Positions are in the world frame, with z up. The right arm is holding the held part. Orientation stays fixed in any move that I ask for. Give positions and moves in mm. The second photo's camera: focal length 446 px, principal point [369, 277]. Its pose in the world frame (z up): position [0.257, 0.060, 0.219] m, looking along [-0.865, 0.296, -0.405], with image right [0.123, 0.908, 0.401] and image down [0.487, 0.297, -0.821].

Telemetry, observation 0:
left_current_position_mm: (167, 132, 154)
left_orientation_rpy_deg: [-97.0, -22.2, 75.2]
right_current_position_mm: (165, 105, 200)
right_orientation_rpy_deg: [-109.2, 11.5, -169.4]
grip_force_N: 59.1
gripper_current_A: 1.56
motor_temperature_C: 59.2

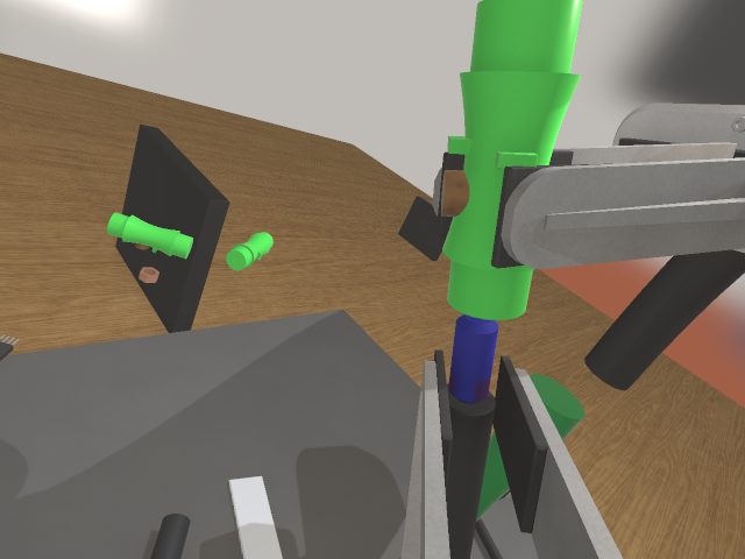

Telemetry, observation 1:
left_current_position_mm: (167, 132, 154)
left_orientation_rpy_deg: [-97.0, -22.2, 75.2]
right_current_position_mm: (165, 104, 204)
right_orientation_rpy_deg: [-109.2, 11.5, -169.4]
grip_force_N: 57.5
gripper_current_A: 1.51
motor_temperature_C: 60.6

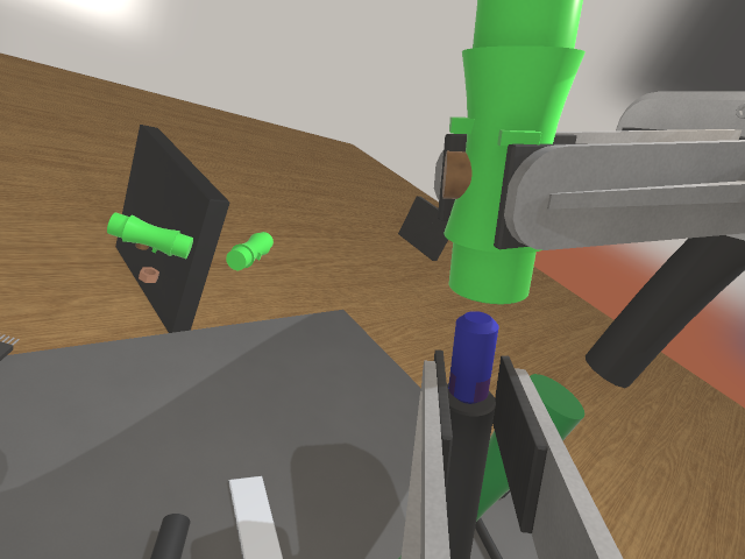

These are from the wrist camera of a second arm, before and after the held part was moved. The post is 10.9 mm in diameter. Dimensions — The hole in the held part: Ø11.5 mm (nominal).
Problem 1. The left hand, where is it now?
(167, 132, 154)
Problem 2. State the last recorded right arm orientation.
[-109.2, 11.5, -169.4]
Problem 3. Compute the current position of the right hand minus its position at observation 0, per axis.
(0, -1, 4)
